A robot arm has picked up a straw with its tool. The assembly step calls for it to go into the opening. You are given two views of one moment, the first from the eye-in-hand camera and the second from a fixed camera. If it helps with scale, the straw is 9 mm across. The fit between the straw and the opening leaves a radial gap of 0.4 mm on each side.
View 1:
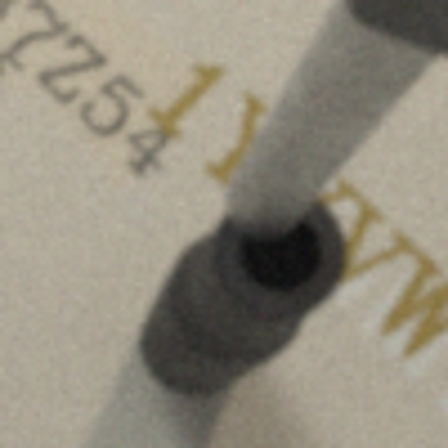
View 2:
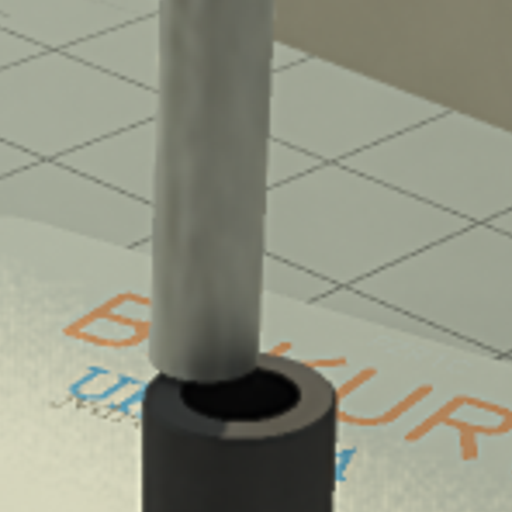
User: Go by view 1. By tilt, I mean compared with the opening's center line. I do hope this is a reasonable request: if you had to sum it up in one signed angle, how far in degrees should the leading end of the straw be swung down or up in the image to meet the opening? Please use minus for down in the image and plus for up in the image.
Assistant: +2°
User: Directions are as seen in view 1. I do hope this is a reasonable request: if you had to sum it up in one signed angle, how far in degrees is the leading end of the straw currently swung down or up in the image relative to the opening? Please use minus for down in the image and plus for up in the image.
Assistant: -2°
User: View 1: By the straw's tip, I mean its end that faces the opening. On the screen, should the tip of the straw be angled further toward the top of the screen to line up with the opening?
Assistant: Yes
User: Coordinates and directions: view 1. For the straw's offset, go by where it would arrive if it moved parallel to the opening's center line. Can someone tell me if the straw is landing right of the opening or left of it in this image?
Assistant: It's landing left of it.
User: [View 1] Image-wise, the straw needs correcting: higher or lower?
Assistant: Lower
